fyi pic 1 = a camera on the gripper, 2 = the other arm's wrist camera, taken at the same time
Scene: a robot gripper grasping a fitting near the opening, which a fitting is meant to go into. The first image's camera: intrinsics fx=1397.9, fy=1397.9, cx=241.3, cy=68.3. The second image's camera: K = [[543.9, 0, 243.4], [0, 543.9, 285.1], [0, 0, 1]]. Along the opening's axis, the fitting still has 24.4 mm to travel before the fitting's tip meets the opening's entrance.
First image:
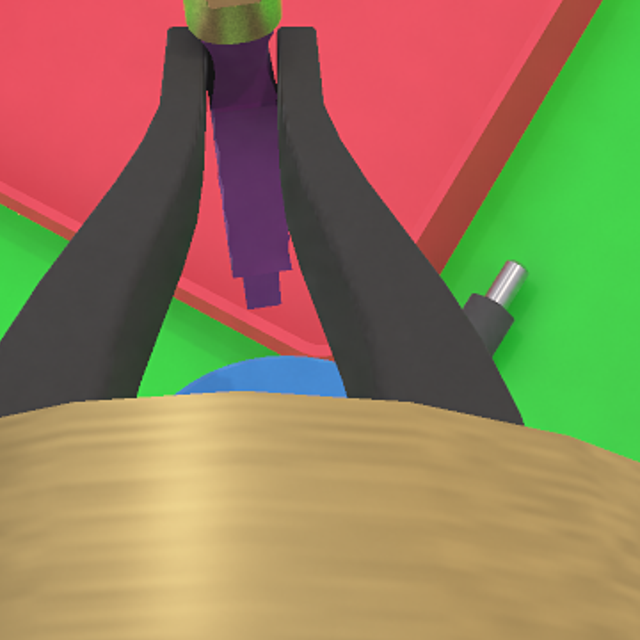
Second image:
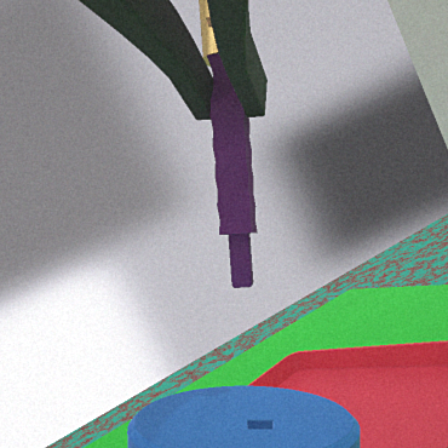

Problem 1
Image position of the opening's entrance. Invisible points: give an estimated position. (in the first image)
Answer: x=325, y=526
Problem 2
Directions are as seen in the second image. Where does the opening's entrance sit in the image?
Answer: x=260, y=424
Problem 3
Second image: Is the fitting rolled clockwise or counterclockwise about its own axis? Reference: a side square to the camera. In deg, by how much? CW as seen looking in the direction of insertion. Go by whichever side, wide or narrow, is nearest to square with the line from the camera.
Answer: Unclear from this view: probably between 22.0° clockwise and 7.0° counterclockwise. I'd look again from closer, or from another side.
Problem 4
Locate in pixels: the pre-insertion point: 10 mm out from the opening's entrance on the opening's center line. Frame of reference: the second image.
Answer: x=261, y=372
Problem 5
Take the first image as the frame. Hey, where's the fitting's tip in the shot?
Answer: x=262, y=295
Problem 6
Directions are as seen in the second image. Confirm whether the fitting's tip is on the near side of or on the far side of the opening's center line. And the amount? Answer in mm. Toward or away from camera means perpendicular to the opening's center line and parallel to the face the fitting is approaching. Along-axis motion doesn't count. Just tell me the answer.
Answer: Far side, 20.1 mm
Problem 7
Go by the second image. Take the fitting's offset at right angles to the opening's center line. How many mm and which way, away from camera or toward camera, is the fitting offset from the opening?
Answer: 20.1 mm away from the camera.
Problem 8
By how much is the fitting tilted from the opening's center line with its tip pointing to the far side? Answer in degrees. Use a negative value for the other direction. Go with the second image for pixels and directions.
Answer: -0.5
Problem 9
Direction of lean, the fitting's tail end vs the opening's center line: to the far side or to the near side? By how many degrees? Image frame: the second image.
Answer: Far side, 0.5°
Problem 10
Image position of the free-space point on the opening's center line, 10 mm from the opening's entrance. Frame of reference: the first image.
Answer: x=329, y=487
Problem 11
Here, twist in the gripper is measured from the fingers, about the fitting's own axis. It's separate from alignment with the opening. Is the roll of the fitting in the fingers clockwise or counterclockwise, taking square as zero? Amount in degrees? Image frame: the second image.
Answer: Counterclockwise, 7.1°
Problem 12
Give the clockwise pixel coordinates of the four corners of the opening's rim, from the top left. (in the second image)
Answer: x=247, y=419, x=273, y=419, x=274, y=428, x=248, y=428
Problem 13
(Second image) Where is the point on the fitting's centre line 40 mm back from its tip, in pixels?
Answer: x=229, y=104
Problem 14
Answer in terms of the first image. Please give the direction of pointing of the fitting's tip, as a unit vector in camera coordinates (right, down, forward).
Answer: [0.07, 0.71, 0.70]
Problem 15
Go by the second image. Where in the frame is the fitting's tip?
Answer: x=243, y=287
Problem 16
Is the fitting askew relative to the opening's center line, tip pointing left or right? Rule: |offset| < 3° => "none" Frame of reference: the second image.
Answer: Right
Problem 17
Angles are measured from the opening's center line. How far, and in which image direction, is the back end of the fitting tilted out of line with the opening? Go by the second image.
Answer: 4.1° to the left
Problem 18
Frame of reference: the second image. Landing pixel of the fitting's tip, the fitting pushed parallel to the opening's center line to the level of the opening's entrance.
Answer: x=243, y=393
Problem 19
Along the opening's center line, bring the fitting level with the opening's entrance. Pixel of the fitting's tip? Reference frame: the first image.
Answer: x=260, y=401
